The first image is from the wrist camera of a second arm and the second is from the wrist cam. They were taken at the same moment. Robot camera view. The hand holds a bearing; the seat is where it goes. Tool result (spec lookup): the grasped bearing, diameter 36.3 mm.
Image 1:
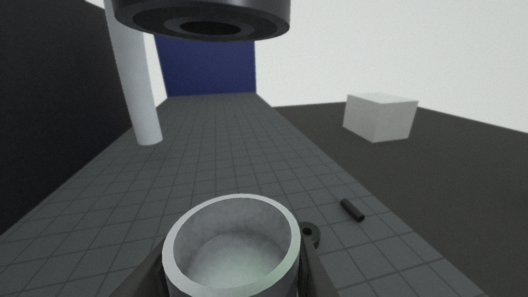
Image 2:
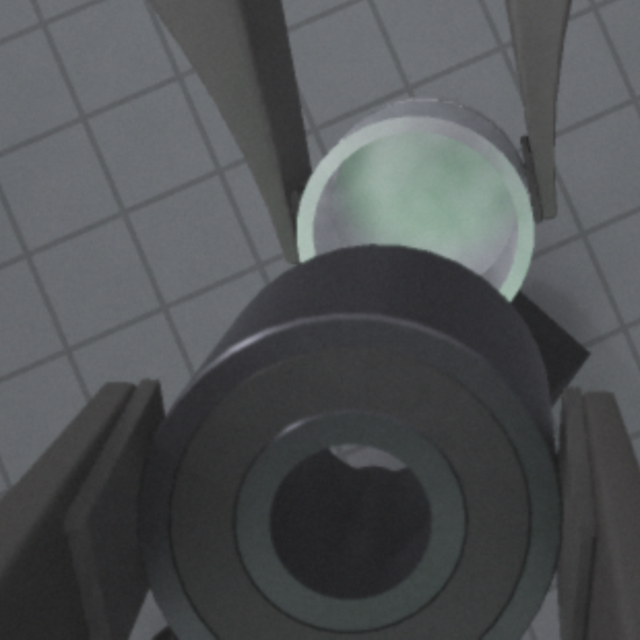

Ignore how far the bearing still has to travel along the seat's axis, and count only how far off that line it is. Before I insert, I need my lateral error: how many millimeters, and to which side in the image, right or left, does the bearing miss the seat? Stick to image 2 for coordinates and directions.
2 mm, right
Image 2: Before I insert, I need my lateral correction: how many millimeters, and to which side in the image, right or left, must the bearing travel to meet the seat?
2 mm, left
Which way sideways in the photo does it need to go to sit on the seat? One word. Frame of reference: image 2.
left
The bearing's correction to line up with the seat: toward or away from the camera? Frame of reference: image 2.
Away
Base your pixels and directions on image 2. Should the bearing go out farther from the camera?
Yes
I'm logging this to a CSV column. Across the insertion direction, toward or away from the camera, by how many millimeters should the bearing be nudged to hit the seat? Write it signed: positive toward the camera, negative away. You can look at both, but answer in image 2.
-1
